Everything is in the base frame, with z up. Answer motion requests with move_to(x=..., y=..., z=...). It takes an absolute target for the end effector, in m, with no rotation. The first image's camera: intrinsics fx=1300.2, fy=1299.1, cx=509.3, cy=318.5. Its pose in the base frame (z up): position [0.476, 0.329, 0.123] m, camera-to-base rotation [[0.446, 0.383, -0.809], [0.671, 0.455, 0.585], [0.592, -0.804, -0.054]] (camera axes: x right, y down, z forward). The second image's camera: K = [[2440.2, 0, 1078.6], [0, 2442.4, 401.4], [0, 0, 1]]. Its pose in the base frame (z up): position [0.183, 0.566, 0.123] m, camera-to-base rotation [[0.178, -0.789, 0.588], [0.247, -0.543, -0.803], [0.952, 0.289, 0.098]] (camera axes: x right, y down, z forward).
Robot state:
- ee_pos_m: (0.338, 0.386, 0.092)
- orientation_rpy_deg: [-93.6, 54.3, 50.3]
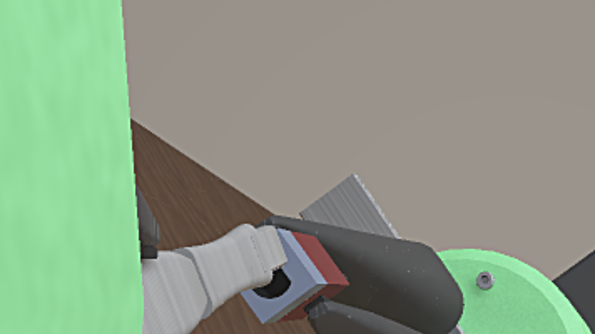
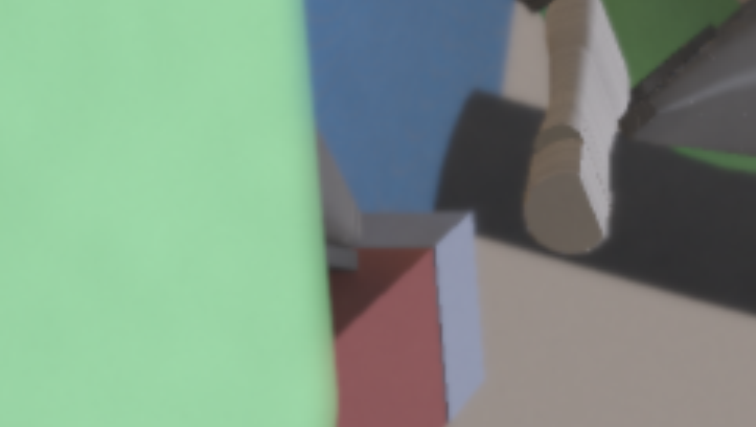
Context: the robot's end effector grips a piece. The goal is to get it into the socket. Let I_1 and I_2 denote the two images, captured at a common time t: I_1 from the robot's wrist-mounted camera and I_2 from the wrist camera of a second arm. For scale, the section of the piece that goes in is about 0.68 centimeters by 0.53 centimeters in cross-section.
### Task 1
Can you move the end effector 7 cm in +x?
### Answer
move_to(x=0.408, y=0.386, z=0.092)
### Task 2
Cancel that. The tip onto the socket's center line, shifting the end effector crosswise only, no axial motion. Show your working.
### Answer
Now at (0.338, 0.386, 0.092)
Move by (-0.001, -0.002, -0.007)
x: 0.338 - 0.001 = 0.337
y: 0.386 - 0.002 = 0.384
z: 0.092 - 0.007 = 0.085
Answer: move_to(x=0.337, y=0.384, z=0.085)
